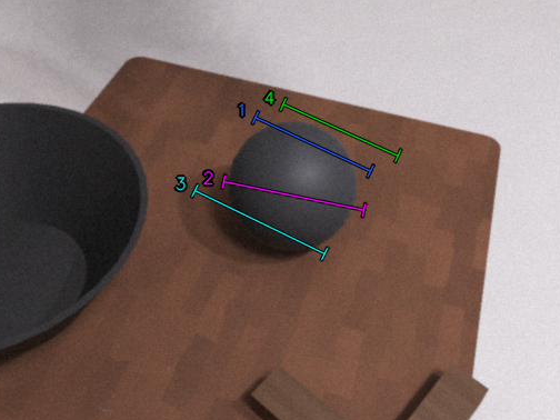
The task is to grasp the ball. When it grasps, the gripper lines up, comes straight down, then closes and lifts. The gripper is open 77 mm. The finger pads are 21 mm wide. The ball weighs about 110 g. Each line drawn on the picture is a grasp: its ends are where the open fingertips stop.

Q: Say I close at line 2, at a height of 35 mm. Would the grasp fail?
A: No.
